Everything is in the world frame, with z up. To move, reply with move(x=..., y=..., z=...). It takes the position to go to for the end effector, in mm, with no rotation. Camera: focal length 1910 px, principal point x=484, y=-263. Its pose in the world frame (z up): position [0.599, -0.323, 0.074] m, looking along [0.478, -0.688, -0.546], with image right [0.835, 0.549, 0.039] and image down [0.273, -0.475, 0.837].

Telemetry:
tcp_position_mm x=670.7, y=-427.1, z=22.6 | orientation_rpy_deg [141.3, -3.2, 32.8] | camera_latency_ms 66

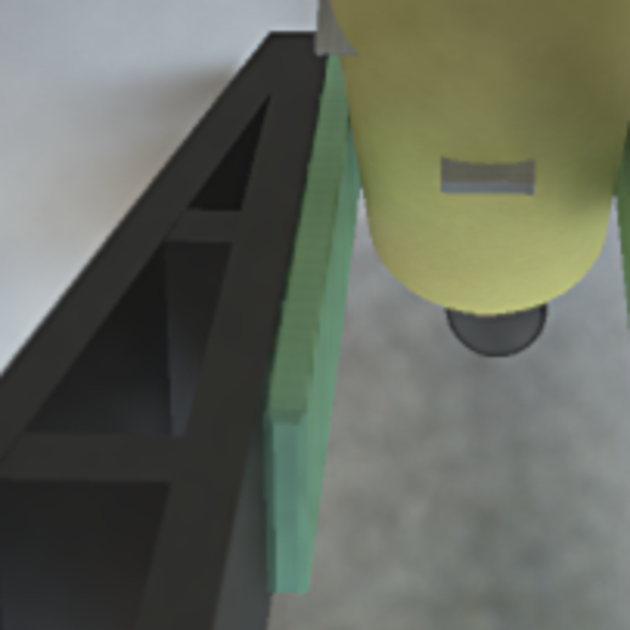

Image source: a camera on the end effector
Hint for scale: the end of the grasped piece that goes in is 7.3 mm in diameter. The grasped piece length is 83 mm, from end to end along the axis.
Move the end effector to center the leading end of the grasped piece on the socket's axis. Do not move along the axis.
move(x=671.7, y=-426.5, z=21.3)
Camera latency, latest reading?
66 ms
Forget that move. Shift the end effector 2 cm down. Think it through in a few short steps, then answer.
Now at x=670.7, y=-427.1, z=22.6
Move by x=0.0, y=0.0, z=-20.0
x: 670.7 + 0.0 = 670.7
y: -427.1 + 0.0 = -427.1
z: 22.6 - 20.0 = 2.6
Final answer: move(x=670.7, y=-427.1, z=2.6)
